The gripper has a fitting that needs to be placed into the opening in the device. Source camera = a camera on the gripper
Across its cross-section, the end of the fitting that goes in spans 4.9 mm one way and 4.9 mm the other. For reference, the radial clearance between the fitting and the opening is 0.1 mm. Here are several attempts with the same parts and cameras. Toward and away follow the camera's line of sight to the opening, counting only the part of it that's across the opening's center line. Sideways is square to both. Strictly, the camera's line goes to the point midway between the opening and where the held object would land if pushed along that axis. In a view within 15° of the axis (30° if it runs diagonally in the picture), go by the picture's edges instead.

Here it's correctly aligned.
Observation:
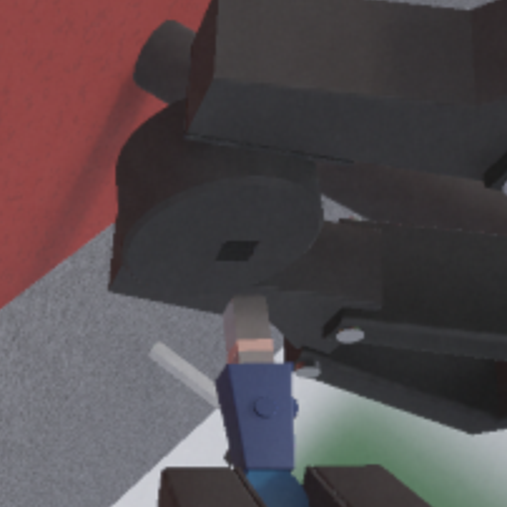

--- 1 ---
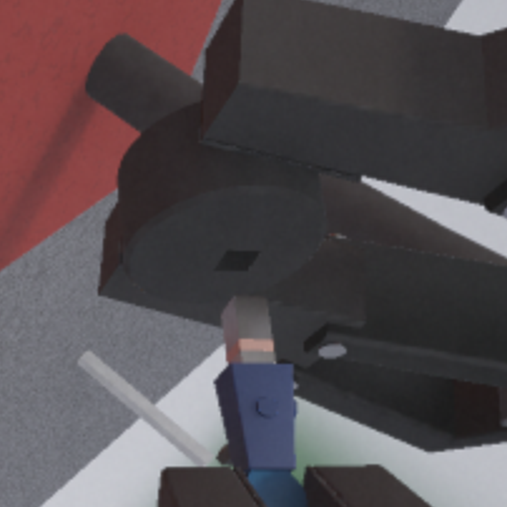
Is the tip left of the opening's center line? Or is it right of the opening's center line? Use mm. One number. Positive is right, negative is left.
0.0

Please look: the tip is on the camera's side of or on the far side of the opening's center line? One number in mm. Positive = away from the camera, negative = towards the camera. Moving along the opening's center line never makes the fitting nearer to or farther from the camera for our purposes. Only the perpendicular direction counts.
0.0

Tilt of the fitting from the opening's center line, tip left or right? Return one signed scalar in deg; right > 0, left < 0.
0
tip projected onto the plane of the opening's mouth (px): [237, 261]

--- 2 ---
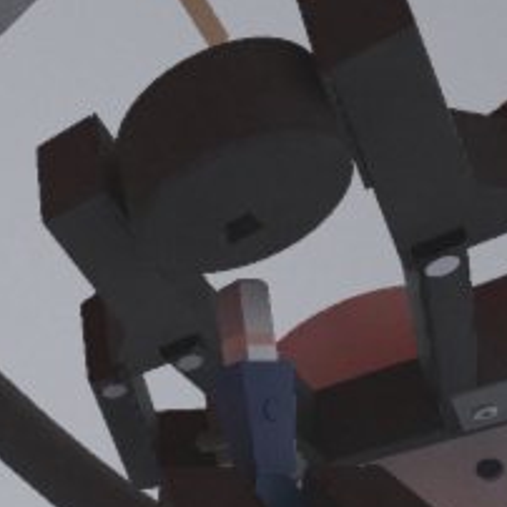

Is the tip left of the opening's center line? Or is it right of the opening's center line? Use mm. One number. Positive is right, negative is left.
-1.8

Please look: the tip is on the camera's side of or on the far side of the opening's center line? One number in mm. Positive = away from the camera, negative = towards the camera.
0.5

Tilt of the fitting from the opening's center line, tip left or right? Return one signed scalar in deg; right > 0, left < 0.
7
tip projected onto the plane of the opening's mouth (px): [227, 236]

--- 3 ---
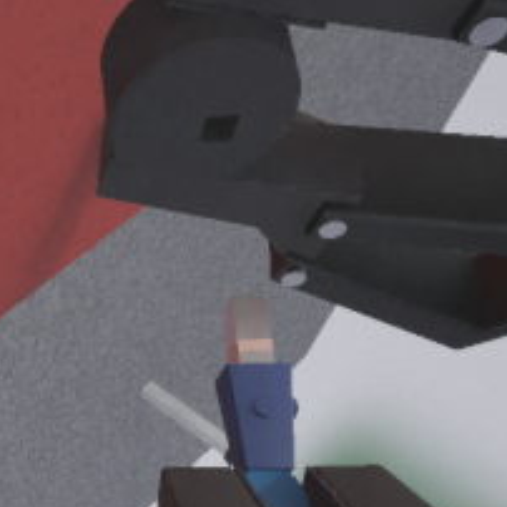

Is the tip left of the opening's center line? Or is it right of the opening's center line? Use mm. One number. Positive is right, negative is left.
-1.0

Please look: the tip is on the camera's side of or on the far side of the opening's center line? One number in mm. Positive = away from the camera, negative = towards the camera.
3.5

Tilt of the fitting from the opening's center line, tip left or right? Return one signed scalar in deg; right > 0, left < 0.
2
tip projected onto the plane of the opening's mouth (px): [215, 147]

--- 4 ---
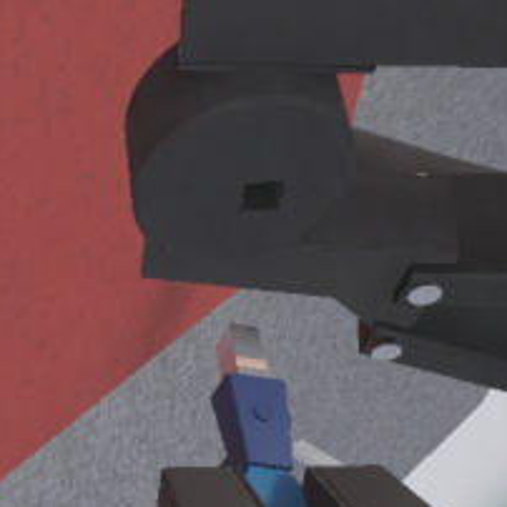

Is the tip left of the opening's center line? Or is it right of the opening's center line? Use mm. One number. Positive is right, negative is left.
-6.6

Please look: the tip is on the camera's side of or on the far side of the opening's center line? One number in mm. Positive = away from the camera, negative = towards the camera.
21.6

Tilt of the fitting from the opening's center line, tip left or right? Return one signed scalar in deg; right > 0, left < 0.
-2
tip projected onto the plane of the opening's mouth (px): [231, 303]

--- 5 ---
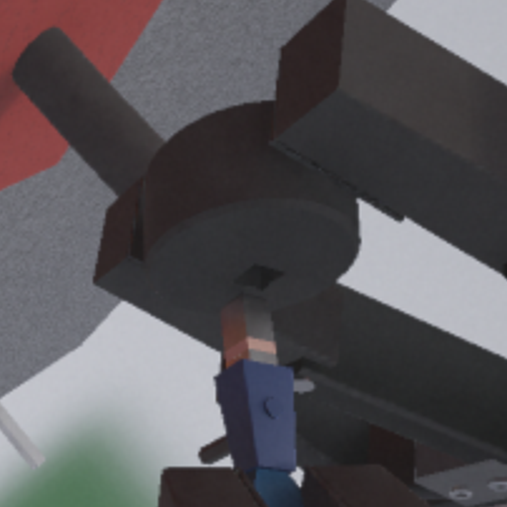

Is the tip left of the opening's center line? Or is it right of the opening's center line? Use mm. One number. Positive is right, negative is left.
-2.1

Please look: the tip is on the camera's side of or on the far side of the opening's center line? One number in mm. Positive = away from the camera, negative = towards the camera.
2.5

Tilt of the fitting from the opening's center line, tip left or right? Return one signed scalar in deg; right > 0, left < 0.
-5
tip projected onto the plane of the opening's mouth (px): [243, 288]
